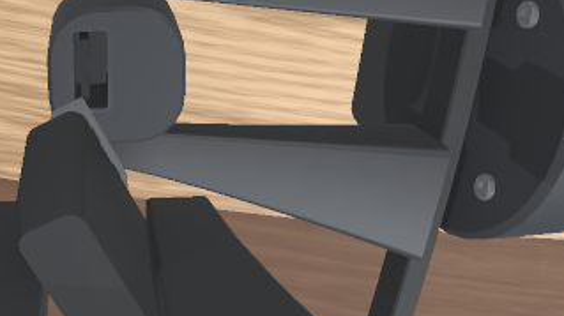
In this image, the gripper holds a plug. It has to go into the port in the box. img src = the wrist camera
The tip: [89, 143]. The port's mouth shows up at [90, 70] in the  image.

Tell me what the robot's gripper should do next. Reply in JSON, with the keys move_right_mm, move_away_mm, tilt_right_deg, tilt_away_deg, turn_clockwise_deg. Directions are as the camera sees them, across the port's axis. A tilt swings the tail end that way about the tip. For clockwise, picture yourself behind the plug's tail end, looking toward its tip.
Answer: {"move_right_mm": 0.2, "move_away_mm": 0.0, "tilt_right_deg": 0, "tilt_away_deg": 0, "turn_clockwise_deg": 27}
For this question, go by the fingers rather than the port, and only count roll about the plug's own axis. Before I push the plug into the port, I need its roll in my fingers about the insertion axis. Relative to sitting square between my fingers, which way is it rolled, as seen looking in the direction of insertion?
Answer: Counterclockwise
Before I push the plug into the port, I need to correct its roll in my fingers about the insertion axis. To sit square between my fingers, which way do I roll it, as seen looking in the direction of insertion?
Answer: Clockwise
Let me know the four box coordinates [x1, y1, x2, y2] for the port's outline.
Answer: [72, 30, 108, 108]
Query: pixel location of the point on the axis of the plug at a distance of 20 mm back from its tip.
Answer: [89, 217]
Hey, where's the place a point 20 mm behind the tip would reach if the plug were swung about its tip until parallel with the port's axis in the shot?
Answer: [89, 217]
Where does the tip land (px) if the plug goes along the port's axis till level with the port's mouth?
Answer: [89, 70]
